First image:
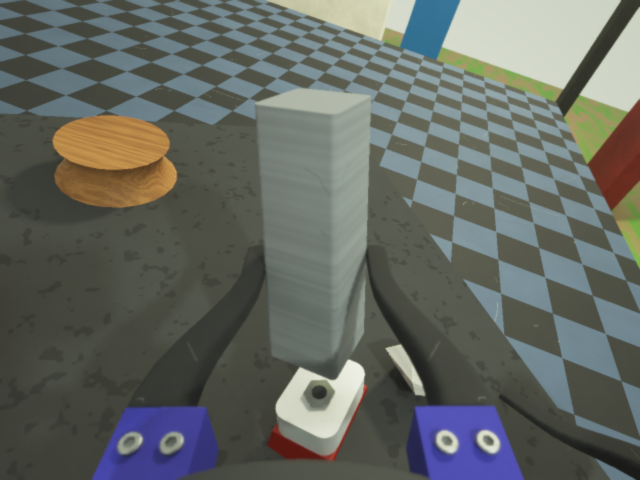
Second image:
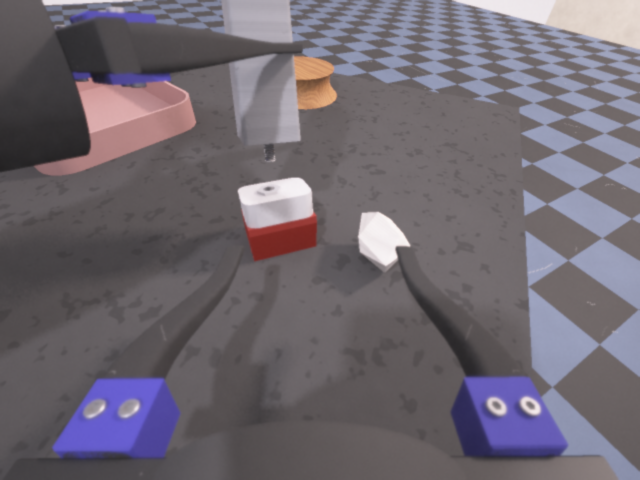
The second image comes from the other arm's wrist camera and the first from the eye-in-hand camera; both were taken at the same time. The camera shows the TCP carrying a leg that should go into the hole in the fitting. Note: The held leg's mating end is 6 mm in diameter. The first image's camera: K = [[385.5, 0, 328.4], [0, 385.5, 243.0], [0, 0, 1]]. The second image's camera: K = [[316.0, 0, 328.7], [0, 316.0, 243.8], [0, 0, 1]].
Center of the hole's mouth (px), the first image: [319, 392]
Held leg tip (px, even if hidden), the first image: [318, 362]
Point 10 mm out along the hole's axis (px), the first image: [319, 378]
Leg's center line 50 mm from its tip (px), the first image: [317, 269]
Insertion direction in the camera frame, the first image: [0.00, 0.81, 0.58]
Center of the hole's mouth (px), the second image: [269, 188]
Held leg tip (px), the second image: [270, 160]
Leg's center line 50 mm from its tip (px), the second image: [260, 59]
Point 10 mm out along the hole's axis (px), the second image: [266, 172]
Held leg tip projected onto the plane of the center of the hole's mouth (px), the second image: [274, 186]
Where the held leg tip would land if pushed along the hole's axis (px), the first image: [319, 384]
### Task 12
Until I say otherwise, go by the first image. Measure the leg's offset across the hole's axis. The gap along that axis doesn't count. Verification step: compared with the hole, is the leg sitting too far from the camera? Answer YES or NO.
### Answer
YES
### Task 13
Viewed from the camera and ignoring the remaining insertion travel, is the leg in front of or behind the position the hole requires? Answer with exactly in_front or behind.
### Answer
behind
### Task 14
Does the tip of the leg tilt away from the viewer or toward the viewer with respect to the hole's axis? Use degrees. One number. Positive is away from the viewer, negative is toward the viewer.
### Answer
-3.4
